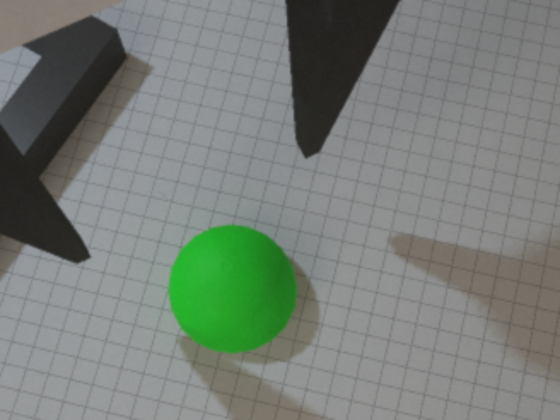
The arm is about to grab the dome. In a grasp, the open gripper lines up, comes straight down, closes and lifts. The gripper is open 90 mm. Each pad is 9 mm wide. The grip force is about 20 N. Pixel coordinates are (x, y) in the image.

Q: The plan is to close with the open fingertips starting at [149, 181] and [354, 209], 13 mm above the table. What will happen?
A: The fingers miss it, and close on air.
